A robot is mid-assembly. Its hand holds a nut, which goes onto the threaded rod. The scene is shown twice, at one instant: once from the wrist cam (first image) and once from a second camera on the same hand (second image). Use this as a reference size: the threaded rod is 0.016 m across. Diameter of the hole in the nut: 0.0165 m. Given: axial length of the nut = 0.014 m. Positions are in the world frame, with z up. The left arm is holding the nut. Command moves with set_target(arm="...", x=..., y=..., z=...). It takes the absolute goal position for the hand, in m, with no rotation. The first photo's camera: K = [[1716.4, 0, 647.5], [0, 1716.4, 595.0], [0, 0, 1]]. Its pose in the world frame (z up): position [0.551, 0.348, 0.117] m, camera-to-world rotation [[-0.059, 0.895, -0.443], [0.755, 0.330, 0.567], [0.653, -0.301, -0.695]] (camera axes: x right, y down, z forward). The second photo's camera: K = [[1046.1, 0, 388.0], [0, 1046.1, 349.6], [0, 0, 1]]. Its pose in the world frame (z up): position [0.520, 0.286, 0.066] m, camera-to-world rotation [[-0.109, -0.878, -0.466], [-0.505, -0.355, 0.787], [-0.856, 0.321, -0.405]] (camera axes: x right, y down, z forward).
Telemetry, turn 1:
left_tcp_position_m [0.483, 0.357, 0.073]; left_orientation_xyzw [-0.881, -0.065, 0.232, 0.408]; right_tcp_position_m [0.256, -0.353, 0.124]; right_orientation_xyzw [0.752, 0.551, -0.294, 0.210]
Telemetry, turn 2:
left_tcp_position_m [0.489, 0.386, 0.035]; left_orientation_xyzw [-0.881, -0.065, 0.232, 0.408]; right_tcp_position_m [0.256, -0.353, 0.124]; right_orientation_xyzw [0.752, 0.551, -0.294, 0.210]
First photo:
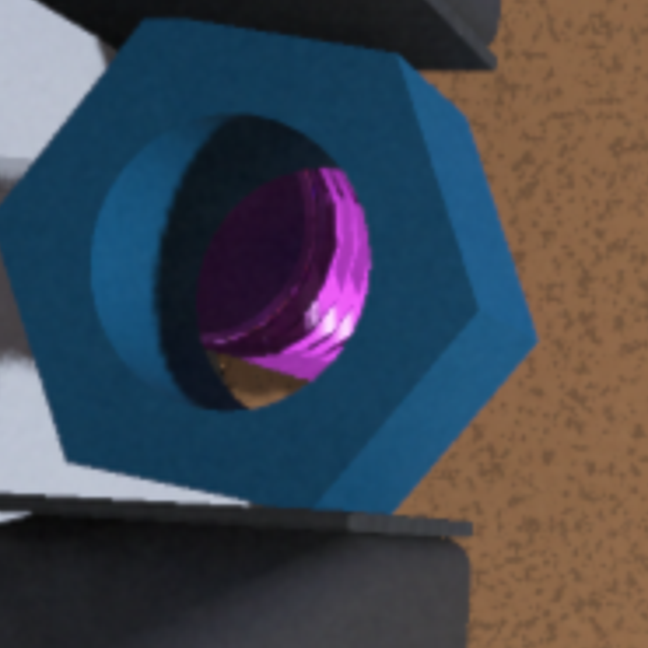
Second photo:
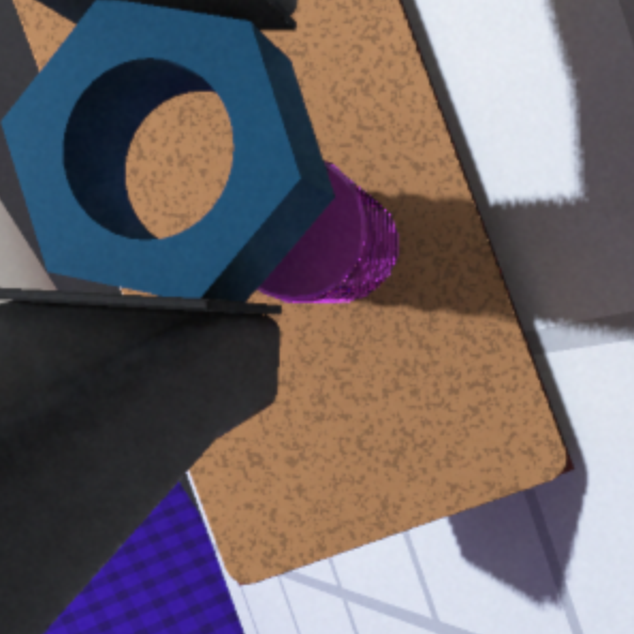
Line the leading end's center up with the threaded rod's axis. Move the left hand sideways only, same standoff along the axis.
set_target(arm="left", x=0.483, y=0.379, z=0.029)
